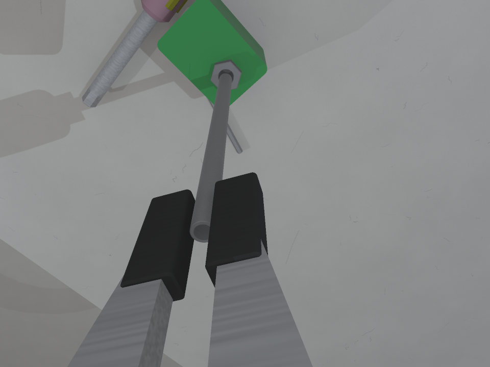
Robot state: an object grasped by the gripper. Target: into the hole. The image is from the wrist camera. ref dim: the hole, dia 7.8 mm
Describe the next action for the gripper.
It's lined up and straight, so slide it straight in.
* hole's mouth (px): (225, 77)
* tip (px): (225, 79)
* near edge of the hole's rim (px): (227, 69)
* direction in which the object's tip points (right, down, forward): [0.00, -0.52, 0.86]
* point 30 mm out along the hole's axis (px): (223, 95)
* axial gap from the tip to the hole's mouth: 3 mm
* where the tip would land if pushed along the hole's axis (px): (225, 78)
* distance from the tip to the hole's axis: 0 mm
